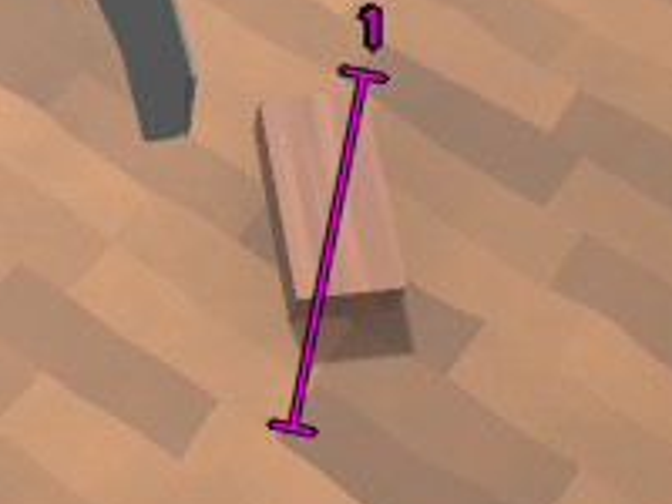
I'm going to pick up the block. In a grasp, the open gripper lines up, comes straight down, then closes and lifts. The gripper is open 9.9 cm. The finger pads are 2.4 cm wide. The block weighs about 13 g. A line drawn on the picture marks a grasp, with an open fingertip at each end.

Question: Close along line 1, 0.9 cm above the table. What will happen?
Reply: It's held firmly, and lifts cleanly.
